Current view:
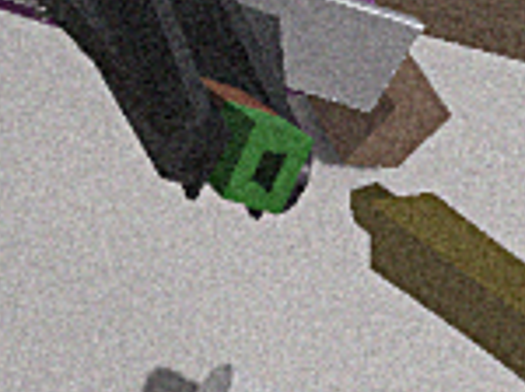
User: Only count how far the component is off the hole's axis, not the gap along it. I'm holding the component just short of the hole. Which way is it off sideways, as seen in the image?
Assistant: Right.
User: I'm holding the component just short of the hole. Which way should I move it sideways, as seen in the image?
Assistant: Left.
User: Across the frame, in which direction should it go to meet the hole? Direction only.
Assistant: left
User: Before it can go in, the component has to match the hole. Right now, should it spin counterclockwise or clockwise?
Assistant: clockwise
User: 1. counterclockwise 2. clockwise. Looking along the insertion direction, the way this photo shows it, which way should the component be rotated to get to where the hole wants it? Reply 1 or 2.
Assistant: 2
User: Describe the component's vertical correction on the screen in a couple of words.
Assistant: Move it down
